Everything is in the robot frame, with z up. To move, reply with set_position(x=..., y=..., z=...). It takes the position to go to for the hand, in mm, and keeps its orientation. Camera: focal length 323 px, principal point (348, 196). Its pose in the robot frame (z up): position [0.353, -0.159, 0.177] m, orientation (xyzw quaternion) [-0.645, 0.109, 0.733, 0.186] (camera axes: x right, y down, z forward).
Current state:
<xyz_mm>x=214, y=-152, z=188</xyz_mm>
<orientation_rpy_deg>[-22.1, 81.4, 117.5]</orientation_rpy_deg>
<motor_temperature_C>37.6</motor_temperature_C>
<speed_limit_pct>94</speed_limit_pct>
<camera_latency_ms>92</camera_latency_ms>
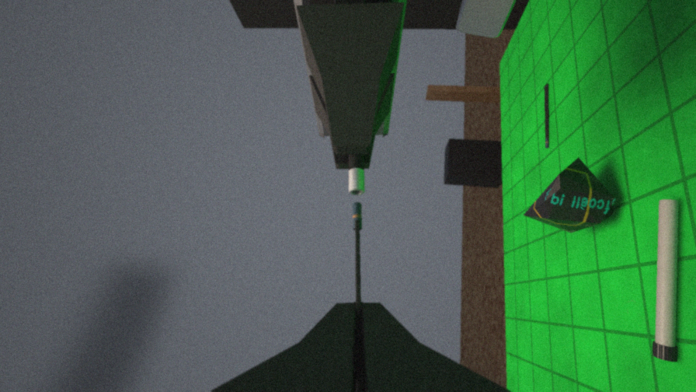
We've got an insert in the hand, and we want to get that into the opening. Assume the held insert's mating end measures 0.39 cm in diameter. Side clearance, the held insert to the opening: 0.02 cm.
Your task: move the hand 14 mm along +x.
set_position(x=228, y=-152, z=188)
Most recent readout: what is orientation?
[-22.1, 81.4, 117.5]
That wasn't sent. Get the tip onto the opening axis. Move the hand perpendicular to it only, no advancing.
set_position(x=222, y=-152, z=188)
